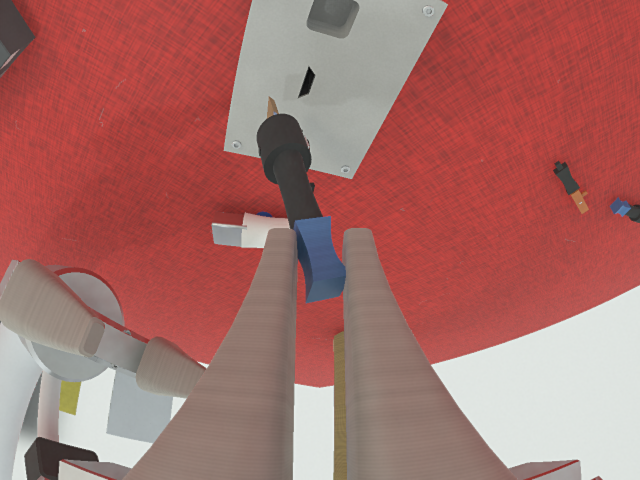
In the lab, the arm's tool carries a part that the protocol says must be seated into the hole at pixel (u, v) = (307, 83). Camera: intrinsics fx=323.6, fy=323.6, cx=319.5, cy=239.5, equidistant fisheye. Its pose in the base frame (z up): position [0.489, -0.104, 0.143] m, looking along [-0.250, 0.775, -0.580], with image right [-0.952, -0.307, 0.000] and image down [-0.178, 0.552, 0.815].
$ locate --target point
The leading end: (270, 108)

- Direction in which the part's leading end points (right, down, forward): [-0.28, -0.83, 0.49]
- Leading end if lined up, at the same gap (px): (306, 99)

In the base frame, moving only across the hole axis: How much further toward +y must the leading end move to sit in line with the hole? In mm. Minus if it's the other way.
-7.5
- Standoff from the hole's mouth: 12.6 mm

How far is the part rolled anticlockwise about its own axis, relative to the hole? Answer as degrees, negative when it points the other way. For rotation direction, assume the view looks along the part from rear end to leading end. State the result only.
8

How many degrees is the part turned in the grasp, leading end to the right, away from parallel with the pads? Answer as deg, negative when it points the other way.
-16

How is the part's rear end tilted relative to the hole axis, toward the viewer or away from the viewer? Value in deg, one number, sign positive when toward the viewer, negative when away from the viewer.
-2

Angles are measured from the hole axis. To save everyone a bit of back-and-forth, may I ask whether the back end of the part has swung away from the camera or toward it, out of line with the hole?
Away

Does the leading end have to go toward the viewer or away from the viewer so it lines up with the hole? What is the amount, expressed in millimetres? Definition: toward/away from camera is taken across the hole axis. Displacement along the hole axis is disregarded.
6.0 mm toward

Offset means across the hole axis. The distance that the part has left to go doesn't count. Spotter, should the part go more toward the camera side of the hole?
Yes

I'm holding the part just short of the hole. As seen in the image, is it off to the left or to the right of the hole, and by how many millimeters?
To the left, 12.3 mm

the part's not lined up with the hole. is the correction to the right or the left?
to the right
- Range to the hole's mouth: 12.9 cm
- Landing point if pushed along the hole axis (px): (274, 92)

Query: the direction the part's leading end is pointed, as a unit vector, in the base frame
[0.29, 0.00, -0.96]

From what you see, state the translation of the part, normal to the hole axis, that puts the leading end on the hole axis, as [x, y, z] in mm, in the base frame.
[-11.5, -7.5, 0.0]

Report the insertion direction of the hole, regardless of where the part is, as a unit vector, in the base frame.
[0.00, 0.00, -1.00]
